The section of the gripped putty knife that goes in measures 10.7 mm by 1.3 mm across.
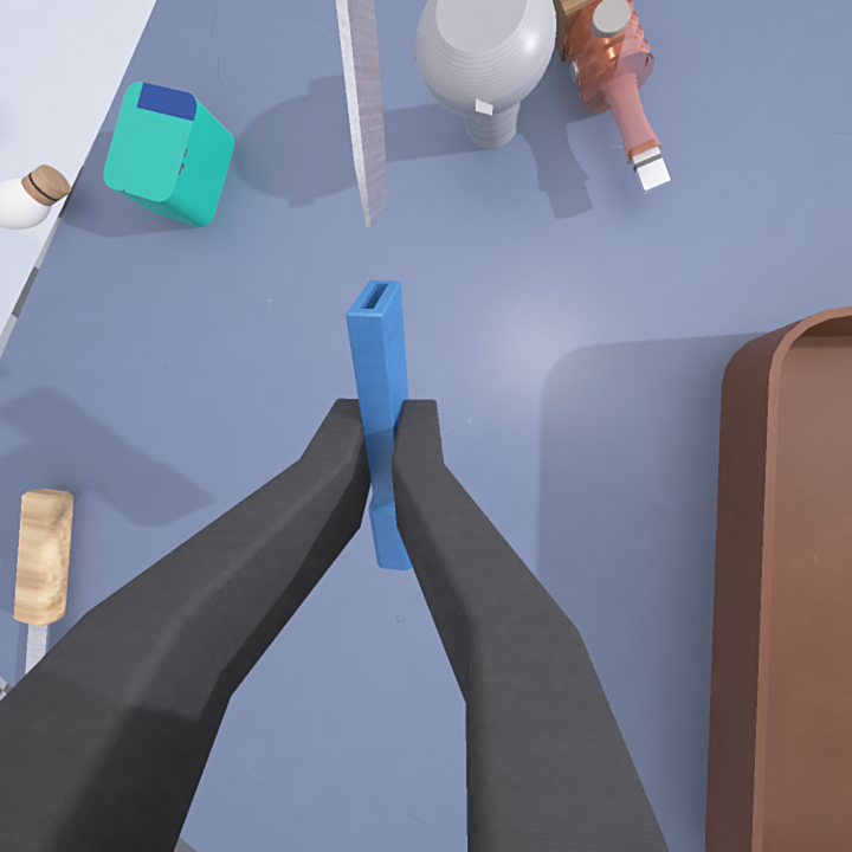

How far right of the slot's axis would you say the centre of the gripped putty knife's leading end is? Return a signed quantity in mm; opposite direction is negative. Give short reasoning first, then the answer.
Leading end at [376, 221], slot at [375, 295]
Gap along the axis ≈ 11.8 mm
Pushed straight in, it lands at [383, 295]
Its miss has a component of 8.7 px right
Scale that way ≈ 5.83 px/mm
Offset = 8.7 / 5.83 = 1.5 mm
=> 1.5
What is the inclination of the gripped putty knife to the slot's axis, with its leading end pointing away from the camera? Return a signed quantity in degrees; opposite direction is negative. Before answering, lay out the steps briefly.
If it were straight, the gripped putty knife would be seen about 78° from end-on
It's seen about 78° from end-on
Its tail end leans 78 - 78 = 0°
=> 0
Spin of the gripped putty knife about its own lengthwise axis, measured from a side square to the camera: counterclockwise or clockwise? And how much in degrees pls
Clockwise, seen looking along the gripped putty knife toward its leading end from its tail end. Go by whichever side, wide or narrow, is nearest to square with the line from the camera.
clockwise, 18°
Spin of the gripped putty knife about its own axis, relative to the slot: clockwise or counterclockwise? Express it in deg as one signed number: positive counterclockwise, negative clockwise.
-3
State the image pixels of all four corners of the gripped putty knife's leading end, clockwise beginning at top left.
[366, 228], [382, 215], [386, 215], [370, 228]
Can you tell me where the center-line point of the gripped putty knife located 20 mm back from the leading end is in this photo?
[361, 51]
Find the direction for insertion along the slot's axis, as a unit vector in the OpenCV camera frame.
[0.02, 0.79, 0.62]
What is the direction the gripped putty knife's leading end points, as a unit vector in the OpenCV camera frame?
[0.02, 0.79, 0.62]
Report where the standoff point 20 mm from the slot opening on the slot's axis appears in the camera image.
[360, 160]
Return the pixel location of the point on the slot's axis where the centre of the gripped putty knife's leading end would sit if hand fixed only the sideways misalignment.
[367, 221]
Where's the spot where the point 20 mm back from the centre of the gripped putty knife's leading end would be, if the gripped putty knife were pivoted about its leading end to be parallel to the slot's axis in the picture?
[361, 51]
